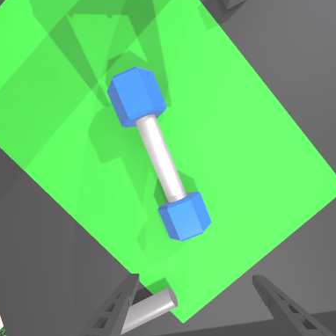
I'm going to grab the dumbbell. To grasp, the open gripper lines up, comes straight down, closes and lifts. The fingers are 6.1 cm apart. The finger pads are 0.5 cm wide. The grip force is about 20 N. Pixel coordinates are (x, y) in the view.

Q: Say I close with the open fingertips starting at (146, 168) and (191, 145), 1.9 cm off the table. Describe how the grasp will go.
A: It's held firmly, and lifts cleanly.
